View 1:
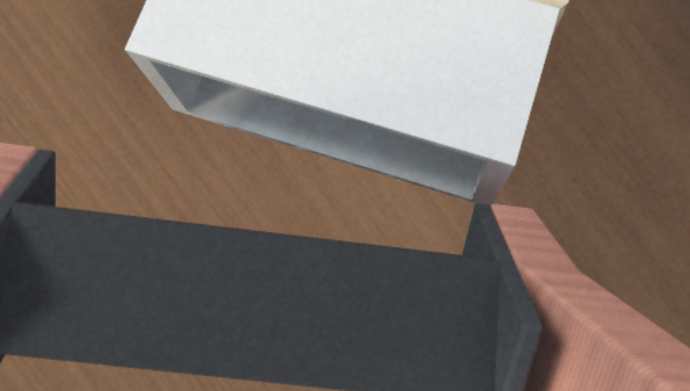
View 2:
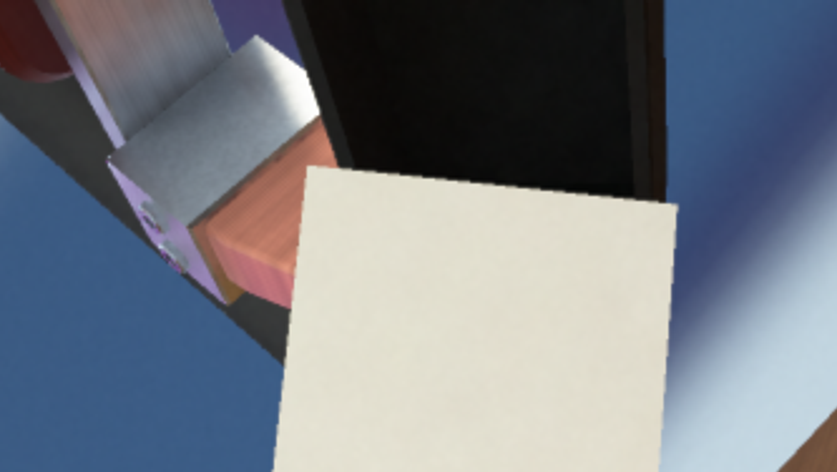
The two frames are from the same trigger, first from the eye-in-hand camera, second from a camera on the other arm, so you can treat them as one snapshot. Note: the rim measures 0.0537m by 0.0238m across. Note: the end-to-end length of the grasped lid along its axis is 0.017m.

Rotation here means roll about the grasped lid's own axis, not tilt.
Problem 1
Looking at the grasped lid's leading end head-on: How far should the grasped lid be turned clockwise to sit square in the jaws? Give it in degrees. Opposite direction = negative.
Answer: 0
